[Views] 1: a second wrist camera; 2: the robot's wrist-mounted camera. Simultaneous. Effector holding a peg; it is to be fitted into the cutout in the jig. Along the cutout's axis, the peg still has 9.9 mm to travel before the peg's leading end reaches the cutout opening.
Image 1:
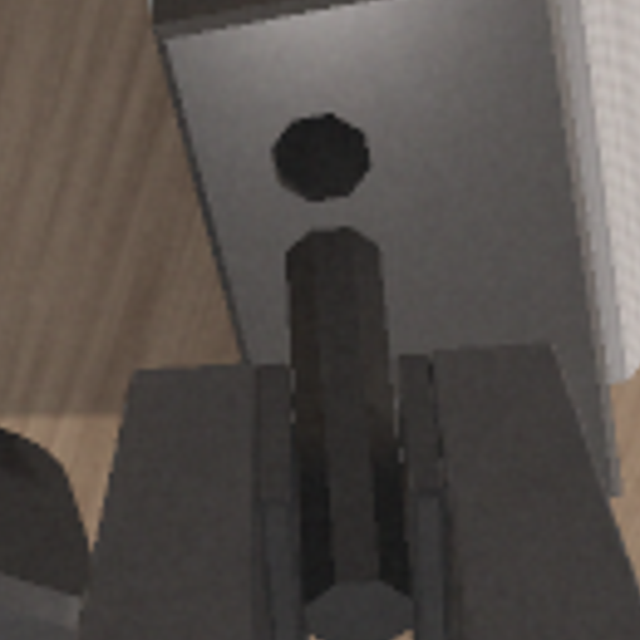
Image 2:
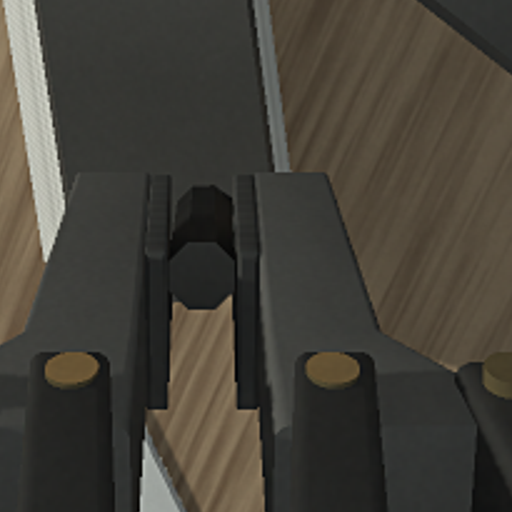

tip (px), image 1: (333, 263)
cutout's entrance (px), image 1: (320, 158)
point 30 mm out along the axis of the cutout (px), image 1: (334, 387)
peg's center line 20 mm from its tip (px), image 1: (347, 454)
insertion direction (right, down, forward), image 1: [-0.04, -0.70, 0.71]
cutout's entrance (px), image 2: (206, 211)
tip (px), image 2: (203, 213)
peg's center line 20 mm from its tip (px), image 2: (202, 245)
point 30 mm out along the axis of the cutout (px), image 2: (207, 296)
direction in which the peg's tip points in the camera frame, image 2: [0.01, 0.01, 1.00]
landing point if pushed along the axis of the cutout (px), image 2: (203, 189)
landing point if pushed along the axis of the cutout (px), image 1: (328, 194)
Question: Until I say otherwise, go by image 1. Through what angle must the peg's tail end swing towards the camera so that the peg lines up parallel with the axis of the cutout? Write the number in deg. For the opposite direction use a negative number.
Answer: 9
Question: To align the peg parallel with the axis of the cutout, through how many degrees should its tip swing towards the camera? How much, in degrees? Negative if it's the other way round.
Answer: -9
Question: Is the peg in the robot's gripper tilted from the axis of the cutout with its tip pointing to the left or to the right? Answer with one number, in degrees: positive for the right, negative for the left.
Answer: 0
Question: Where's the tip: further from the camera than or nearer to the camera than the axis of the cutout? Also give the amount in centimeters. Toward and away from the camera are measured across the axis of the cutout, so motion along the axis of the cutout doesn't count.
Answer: 0.33 cm further
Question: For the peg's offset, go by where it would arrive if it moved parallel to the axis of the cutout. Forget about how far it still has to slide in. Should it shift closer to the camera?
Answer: Yes
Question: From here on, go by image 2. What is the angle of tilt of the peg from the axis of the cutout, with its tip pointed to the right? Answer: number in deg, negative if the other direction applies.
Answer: 0
